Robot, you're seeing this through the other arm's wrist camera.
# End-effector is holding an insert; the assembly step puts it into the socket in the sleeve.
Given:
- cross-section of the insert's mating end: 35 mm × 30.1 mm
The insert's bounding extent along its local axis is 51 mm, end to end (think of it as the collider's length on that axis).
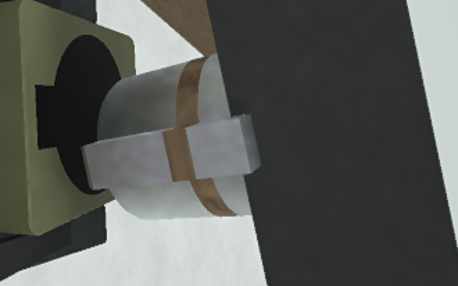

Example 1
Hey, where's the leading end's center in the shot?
[138, 148]
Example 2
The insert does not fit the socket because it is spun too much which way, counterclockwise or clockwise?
counterclockwise
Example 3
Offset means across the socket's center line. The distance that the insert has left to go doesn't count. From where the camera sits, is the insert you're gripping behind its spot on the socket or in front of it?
Behind
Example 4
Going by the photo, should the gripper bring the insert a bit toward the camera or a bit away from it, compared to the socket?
A bit toward the camera, 5.3 mm.
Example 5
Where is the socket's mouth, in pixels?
[95, 114]
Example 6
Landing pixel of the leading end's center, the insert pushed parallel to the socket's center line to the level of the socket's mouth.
[107, 148]
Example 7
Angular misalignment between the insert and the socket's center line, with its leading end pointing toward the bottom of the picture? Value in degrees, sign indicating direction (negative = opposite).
+8
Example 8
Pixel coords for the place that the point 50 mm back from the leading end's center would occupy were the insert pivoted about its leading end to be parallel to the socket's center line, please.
[419, 145]
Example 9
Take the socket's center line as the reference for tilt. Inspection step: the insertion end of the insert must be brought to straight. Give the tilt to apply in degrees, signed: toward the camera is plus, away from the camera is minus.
10°
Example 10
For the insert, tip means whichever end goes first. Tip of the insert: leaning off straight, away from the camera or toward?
Away
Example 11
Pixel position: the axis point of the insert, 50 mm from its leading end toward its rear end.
[420, 103]
